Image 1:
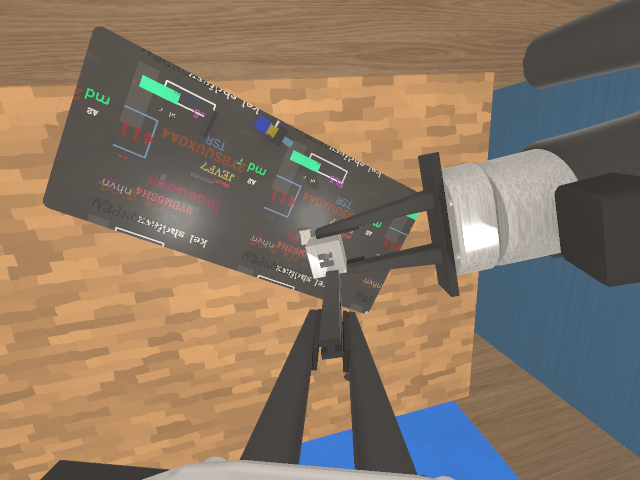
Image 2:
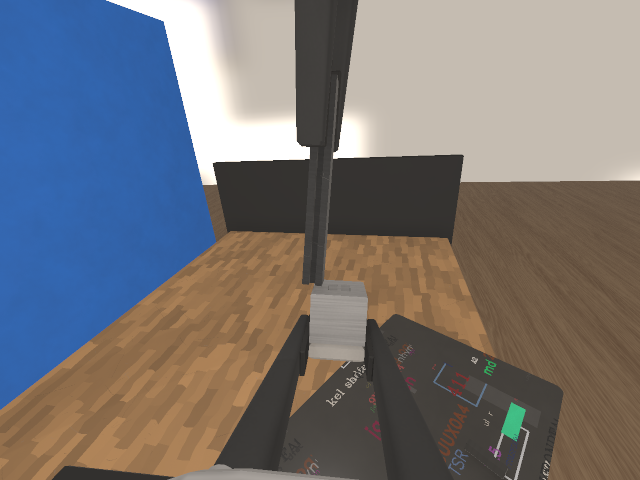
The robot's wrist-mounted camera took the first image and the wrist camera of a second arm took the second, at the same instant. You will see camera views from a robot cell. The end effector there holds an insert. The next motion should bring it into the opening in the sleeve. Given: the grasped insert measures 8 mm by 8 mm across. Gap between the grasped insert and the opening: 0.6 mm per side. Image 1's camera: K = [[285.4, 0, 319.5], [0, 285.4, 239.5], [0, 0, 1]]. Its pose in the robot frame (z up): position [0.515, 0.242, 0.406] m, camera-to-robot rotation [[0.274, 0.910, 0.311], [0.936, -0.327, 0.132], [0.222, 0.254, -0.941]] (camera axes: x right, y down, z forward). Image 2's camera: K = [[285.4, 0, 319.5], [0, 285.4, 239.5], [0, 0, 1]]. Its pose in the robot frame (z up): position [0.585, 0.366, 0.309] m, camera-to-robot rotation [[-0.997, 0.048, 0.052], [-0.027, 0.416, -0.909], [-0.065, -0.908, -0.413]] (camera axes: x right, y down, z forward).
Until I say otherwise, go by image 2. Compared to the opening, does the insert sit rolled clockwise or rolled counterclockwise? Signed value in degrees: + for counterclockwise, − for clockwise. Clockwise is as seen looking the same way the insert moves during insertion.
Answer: -3
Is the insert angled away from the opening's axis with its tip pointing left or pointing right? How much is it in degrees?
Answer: 2° left
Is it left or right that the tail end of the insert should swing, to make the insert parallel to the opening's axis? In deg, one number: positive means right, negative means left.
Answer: -2
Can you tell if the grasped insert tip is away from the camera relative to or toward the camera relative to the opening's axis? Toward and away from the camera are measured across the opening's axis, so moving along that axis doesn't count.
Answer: toward
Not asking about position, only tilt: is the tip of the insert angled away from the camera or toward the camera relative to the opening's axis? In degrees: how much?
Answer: 2° away
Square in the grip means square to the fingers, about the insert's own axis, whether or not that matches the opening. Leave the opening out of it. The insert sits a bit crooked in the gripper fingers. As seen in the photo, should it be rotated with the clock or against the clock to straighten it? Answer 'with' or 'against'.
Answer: with
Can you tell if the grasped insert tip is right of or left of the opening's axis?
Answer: left
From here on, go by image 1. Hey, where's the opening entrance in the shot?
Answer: [326, 260]
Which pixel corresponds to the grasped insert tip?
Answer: [333, 276]
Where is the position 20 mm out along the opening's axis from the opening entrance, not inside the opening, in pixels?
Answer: [323, 271]
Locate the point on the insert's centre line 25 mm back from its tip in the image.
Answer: [332, 292]
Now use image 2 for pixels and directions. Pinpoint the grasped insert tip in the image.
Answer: [313, 282]
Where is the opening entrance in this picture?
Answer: [339, 287]
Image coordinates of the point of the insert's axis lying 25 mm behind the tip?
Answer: [317, 222]
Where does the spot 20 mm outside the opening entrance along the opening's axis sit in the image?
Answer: [341, 240]
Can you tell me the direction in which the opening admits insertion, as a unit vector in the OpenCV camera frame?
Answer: [-0.04, 0.99, 0.14]
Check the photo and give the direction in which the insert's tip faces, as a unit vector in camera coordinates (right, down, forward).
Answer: [-0.07, 0.98, 0.17]
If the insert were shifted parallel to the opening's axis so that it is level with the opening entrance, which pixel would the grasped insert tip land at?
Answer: [313, 287]
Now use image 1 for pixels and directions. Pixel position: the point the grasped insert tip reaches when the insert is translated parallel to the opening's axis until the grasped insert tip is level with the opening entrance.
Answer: [333, 275]
